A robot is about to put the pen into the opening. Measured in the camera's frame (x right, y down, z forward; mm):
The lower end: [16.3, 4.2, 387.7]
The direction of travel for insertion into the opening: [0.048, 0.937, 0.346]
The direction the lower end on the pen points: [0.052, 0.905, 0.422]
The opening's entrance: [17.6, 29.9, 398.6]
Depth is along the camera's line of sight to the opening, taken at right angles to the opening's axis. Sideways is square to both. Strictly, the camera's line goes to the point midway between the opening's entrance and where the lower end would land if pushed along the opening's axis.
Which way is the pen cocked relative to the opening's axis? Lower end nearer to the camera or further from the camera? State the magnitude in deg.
further, 5°
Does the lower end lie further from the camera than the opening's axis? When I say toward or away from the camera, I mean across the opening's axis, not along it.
no
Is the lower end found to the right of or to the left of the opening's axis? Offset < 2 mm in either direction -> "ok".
ok
